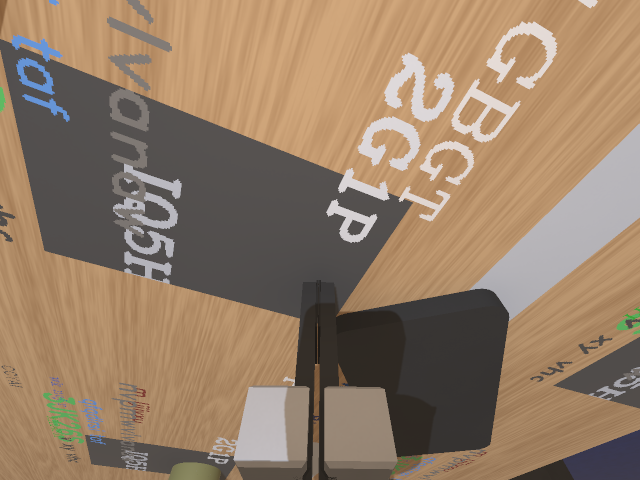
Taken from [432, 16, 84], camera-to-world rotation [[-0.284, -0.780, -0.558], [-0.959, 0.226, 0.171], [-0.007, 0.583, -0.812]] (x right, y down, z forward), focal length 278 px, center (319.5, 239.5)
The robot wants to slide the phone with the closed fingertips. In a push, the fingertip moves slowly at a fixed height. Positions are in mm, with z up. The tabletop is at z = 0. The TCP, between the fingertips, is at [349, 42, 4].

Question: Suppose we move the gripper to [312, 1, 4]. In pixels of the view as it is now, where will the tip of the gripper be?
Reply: [424, 335]

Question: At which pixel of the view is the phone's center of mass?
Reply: [424, 396]

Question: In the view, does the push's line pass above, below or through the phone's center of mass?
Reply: Above it

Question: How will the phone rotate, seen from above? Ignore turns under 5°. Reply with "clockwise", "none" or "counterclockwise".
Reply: clockwise

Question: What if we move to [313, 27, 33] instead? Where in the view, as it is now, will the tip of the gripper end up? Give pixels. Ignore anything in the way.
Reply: [379, 406]

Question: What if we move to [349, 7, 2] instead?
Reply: [400, 278]

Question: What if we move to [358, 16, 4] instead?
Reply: [377, 269]

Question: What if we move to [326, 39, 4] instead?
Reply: [338, 331]
